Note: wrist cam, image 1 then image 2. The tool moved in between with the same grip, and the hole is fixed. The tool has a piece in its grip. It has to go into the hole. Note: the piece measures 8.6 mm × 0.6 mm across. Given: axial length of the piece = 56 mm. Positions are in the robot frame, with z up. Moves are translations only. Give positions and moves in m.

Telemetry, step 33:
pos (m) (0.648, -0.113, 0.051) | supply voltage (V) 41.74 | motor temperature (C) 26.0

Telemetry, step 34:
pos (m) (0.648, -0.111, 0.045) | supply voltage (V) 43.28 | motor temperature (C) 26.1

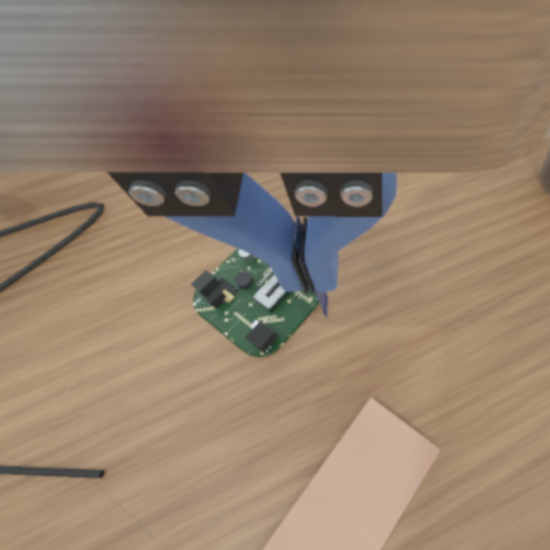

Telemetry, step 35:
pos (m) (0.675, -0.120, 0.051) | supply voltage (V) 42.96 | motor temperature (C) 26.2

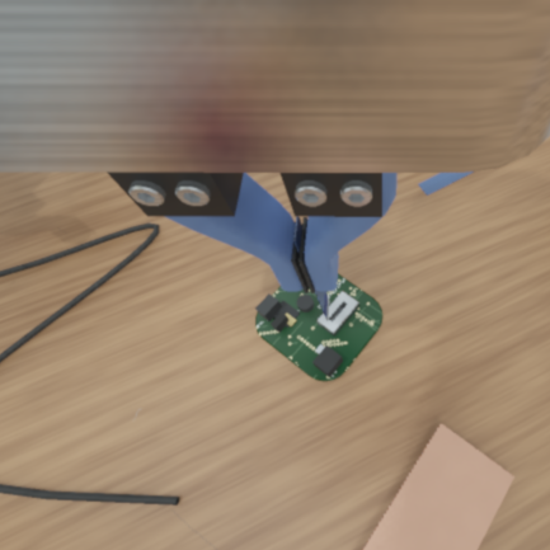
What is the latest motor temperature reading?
26.2 C
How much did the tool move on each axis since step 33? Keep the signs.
(0.027, -0.007, 0.000)
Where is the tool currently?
(0.675, -0.120, 0.051)
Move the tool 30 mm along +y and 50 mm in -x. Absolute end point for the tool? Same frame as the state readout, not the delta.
(0.625, -0.090, 0.051)
